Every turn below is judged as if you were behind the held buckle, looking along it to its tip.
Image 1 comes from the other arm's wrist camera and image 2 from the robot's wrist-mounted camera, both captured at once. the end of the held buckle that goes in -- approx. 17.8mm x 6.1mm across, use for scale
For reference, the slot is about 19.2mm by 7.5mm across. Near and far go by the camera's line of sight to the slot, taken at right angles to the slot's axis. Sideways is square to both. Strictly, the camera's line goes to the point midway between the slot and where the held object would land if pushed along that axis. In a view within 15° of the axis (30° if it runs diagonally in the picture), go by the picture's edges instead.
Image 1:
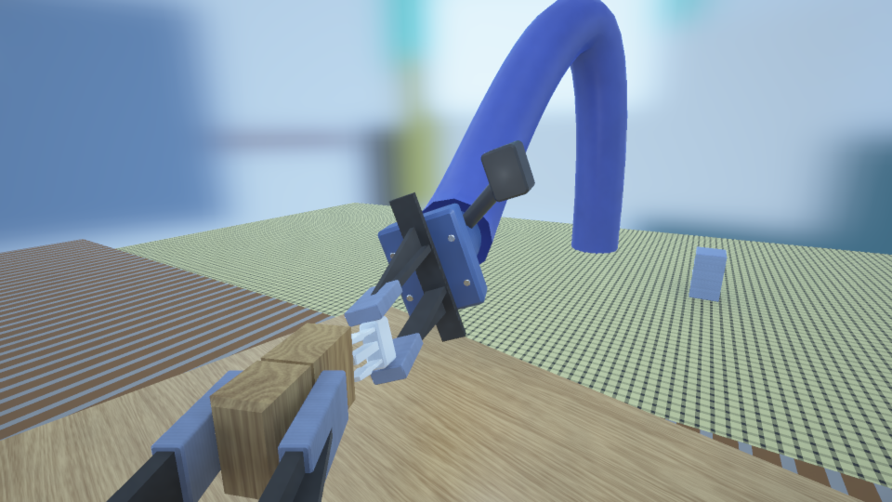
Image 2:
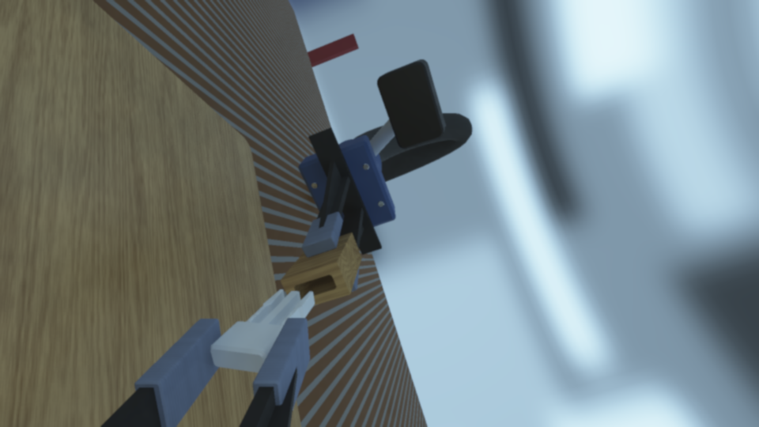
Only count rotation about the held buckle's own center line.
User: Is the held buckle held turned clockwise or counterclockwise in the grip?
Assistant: Counterclockwise
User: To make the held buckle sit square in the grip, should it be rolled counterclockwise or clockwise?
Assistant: Clockwise
